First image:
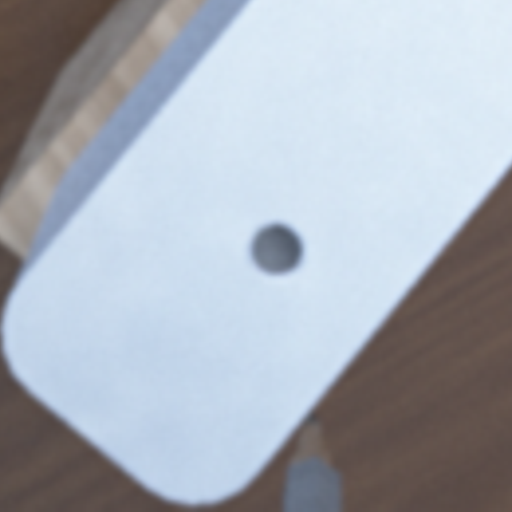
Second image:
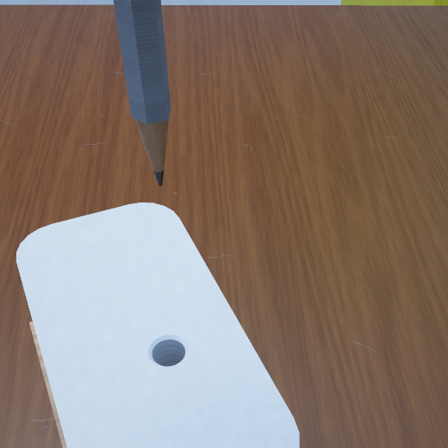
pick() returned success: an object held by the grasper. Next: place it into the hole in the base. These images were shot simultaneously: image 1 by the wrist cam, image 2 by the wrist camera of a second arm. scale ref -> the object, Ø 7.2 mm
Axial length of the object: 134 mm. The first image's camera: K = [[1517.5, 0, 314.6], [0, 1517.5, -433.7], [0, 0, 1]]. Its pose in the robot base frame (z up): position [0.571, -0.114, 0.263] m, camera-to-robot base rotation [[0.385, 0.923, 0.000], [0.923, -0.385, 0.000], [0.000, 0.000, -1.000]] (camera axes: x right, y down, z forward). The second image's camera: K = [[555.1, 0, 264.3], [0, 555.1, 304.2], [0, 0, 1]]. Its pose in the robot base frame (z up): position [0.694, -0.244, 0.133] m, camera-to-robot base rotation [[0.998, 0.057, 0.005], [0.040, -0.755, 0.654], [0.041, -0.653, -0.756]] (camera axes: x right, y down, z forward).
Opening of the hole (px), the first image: [276, 252]
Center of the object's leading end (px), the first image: [311, 414]
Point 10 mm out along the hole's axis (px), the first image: [275, 281]
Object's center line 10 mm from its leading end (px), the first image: [311, 459]
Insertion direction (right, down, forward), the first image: [0.00, 0.00, 1.00]
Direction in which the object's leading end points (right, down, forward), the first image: [0.00, 0.00, 1.00]
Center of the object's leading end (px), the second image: [160, 185]
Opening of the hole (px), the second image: [168, 350]
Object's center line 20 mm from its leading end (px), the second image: [148, 87]
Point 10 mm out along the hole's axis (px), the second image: [164, 326]
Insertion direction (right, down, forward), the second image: [-0.04, 0.65, 0.76]
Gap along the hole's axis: 47.5 mm
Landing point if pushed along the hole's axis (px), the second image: [179, 334]
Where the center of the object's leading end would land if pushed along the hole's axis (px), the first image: [312, 250]
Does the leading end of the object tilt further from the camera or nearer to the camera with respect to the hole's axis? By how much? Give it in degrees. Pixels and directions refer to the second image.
0°
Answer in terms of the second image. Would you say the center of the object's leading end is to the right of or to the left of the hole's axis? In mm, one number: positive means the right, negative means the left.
+3.2
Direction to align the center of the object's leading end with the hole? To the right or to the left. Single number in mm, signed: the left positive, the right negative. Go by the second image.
+3.2
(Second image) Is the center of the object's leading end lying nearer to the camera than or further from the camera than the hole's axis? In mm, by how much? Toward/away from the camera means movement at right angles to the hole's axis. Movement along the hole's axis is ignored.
4.8 mm further
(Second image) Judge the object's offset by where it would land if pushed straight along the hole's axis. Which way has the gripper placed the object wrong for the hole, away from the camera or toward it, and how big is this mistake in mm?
Away from the camera, 4.8 mm.
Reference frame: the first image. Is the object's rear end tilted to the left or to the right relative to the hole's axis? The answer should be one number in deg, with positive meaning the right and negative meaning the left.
0
